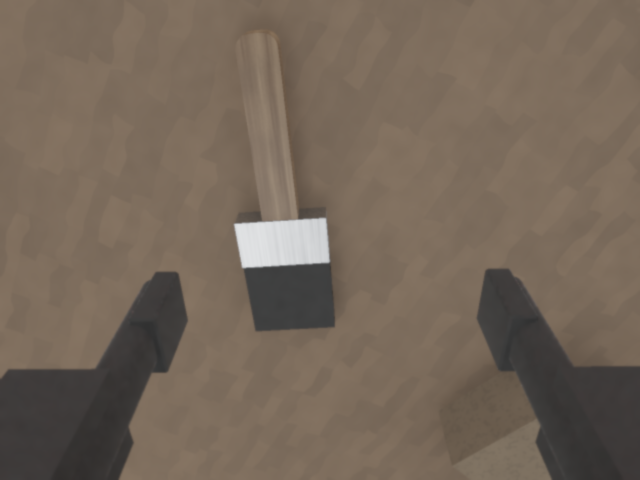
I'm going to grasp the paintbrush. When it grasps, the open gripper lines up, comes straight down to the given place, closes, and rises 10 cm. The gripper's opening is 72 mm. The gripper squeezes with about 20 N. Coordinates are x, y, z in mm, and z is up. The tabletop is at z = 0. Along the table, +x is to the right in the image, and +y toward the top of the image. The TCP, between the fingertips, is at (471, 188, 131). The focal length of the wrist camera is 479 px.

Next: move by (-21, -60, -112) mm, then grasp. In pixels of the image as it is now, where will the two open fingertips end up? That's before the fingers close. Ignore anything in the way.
(217, 260) and (358, 259)

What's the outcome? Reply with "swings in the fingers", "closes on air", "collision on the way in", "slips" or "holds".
closes on air
